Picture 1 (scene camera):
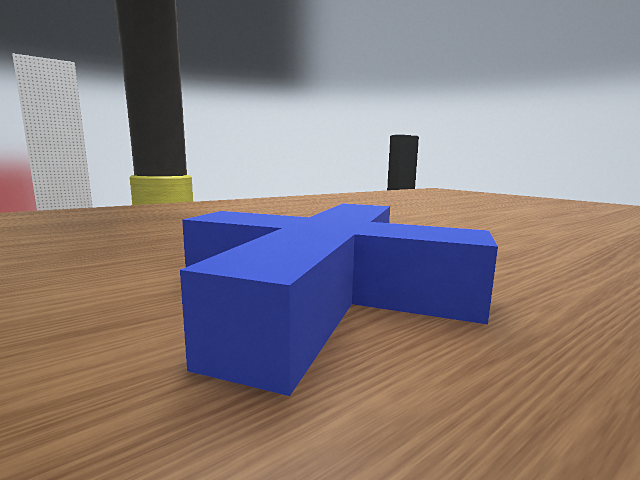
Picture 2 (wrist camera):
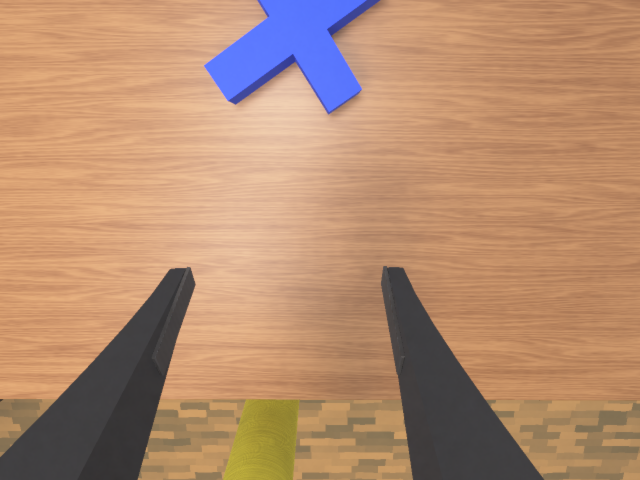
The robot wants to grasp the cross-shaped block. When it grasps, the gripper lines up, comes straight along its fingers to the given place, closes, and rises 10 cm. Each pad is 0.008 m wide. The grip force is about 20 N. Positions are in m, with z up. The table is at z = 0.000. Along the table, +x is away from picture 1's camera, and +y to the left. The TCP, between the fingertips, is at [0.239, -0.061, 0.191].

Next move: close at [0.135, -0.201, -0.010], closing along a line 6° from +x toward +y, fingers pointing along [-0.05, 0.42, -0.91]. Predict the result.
A finger hits the table on the way in.
